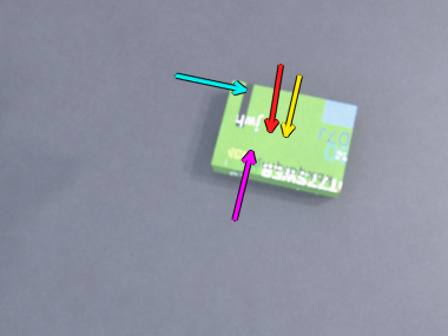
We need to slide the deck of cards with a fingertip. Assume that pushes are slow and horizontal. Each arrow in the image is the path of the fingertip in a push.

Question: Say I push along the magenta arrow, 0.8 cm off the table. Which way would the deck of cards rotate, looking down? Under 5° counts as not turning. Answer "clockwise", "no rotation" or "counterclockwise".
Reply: clockwise
